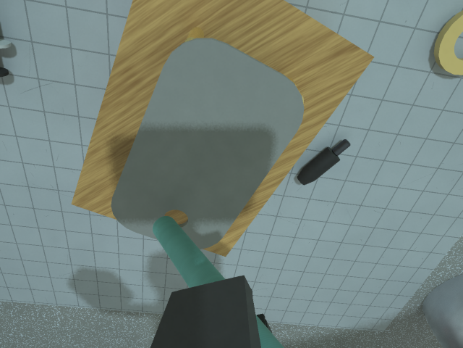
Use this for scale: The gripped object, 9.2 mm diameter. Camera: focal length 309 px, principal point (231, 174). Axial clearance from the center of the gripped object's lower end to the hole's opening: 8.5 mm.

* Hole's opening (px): (176, 219)
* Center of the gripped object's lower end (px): (164, 227)
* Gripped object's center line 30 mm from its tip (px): (195, 267)
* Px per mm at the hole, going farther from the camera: 1.8
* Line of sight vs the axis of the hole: 43 degrees
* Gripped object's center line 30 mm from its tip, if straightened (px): (148, 296)
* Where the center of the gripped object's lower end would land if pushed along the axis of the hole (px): (167, 212)
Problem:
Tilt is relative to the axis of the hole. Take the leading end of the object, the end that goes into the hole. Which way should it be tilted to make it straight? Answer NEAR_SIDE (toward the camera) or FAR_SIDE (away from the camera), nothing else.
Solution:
NEAR_SIDE
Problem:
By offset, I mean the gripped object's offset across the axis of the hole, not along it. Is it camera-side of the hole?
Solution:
Yes.
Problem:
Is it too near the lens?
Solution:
Yes
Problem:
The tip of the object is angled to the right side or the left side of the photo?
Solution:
It is angled to the left side.
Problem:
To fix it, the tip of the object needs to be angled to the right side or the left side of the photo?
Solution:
It needs to be angled to the right side.
